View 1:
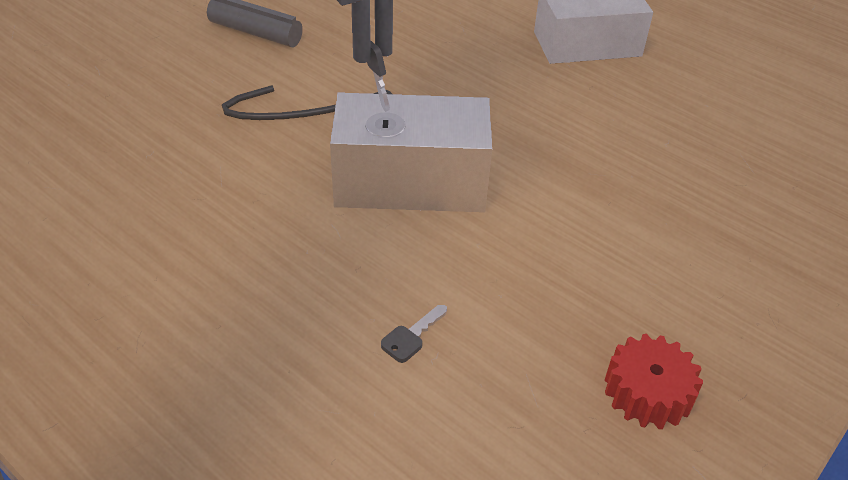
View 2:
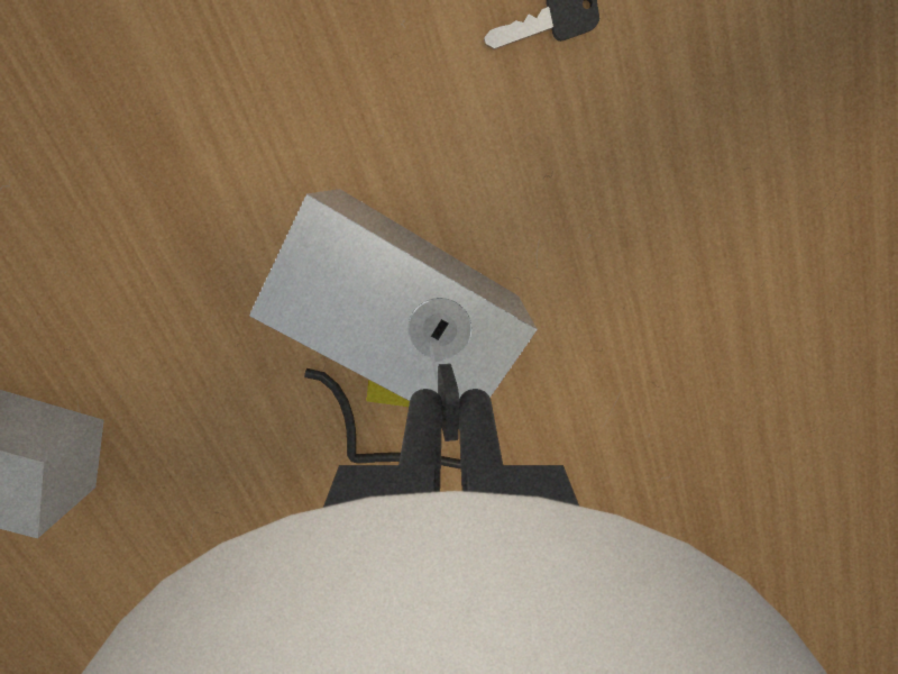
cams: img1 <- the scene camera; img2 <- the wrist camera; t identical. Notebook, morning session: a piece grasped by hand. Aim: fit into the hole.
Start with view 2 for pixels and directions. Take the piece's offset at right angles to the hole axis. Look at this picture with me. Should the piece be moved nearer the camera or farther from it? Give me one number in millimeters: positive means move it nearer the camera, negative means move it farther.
+3.0 mm
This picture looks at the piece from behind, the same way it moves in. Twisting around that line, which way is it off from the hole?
Counterclockwise.
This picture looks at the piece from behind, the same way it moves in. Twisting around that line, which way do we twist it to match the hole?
Clockwise.
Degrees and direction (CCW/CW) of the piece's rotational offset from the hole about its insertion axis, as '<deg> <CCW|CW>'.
31 CCW
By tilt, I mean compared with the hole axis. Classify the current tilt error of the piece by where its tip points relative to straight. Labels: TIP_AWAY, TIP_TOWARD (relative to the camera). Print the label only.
TIP_TOWARD
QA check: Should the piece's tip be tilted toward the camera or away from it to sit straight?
The tip should be tilted 7° away from the camera.
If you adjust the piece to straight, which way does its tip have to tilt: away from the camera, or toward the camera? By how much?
Away from the camera, 7 degrees
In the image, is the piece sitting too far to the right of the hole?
No
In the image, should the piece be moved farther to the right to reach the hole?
Yes
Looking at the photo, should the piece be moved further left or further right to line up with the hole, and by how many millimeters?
Further right, 2.1 mm
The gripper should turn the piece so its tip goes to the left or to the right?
So the tip goes to the right.
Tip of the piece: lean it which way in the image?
Right
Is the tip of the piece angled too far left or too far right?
Too far left
